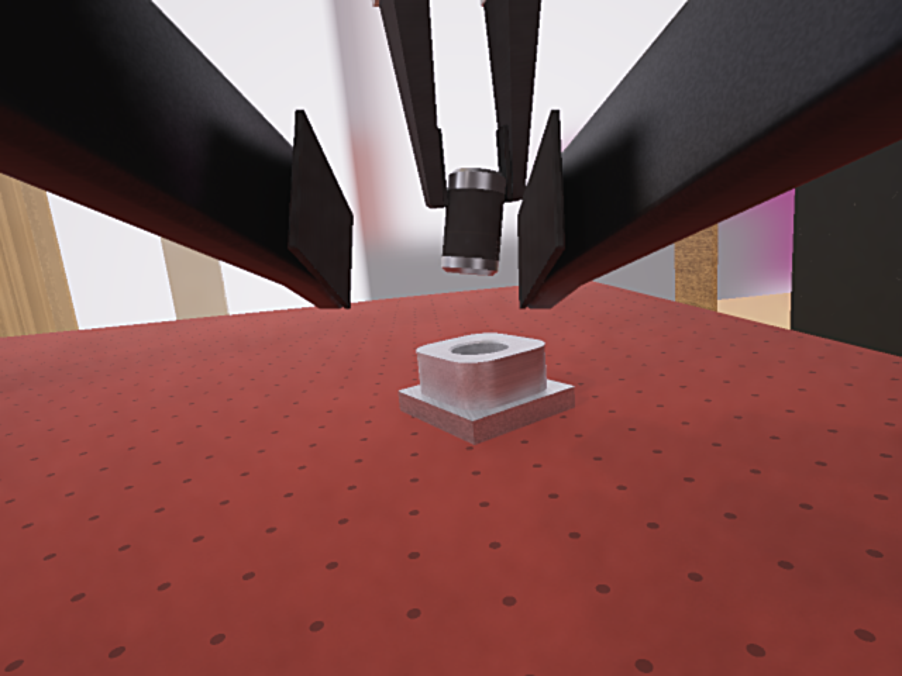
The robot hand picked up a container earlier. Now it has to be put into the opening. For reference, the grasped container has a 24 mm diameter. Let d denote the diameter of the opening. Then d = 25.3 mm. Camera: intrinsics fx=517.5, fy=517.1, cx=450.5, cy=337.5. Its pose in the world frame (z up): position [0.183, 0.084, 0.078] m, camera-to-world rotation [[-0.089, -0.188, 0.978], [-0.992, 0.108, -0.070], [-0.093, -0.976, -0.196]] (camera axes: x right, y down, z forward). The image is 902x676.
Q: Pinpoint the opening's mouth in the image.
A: (479,347)
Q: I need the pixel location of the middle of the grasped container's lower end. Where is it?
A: (469,274)
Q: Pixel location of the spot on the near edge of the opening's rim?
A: (480,353)
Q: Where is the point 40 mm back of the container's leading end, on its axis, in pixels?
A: (477,176)
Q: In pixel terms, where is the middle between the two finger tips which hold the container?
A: (475,205)
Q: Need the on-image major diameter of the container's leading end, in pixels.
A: 47 px
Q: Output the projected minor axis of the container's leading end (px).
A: 1 px
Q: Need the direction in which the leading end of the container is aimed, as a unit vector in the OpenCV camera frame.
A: [-0.08, 0.99, 0.11]
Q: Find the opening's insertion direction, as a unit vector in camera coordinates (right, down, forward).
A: [0.09, 0.98, 0.20]
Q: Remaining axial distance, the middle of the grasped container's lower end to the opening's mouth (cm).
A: 3.16 cm
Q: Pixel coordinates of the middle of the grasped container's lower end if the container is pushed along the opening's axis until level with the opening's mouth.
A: (475,346)
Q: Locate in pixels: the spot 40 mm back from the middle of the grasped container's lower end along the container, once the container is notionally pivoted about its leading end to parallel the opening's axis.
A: (460,175)
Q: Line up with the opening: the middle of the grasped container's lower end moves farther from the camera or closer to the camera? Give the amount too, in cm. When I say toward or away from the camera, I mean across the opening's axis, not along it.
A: Unclear from this view: somewhere between 0.80 cm closer and 0.40 cm farther. A closer look or another angle would help.
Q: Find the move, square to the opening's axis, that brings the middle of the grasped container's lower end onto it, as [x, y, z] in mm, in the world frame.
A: [-1.4, -1.6, 0.0]
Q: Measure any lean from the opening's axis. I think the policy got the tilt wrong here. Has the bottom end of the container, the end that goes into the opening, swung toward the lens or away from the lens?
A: toward
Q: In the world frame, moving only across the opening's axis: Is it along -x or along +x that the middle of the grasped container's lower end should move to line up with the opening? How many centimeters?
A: Hard to tell from this view: somewhere between 1.10 cm -x and 0.00 cm. I'd look again from closer, or from another side.
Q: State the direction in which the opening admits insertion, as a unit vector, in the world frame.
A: [0.00, 0.00, -1.00]
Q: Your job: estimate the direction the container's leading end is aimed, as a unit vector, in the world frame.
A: [-0.07, 0.18, -0.98]
